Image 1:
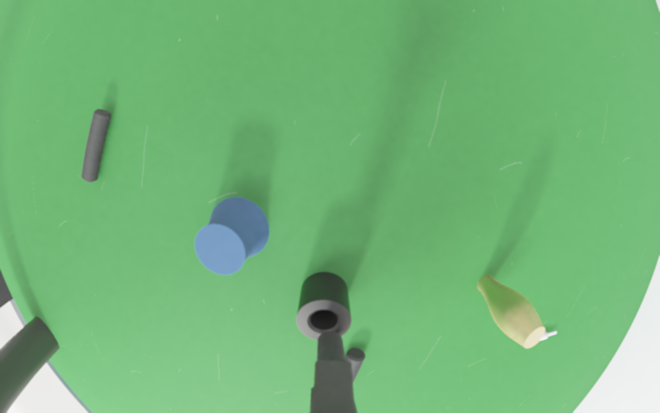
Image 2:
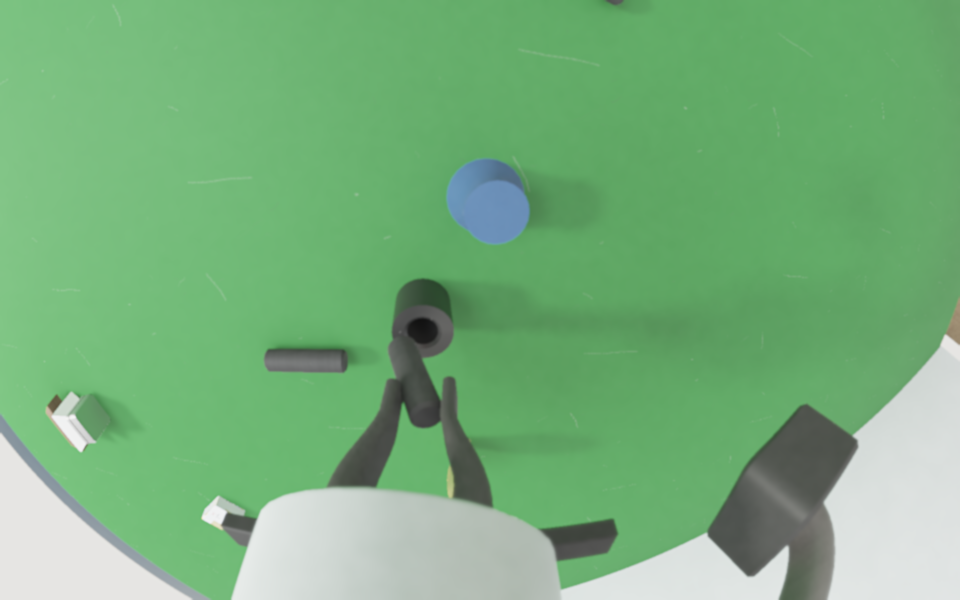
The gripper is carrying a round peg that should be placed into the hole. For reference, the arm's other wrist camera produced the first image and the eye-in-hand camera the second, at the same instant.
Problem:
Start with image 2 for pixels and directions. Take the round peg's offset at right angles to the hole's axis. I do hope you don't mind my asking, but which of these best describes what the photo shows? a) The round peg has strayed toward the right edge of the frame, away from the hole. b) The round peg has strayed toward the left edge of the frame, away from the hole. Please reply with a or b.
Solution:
b
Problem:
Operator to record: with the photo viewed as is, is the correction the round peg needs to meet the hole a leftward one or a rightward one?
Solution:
Rightward
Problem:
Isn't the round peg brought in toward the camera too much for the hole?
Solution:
No
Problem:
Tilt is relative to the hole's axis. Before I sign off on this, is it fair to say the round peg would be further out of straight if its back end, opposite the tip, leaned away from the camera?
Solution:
No
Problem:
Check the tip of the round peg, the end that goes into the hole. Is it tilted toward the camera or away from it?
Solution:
Away from it
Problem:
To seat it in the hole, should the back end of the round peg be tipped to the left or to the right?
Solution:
left
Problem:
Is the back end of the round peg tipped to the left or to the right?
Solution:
right
